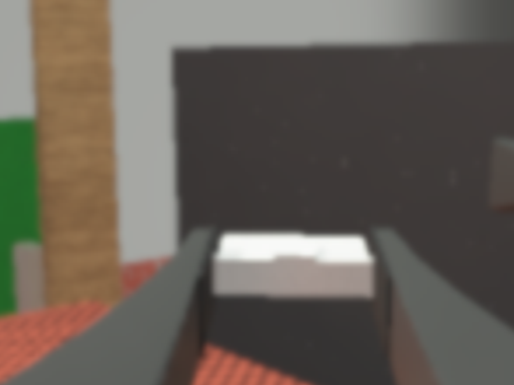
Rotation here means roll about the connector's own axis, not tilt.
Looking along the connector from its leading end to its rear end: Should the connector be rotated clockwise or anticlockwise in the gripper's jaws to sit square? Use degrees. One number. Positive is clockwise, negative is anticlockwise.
1
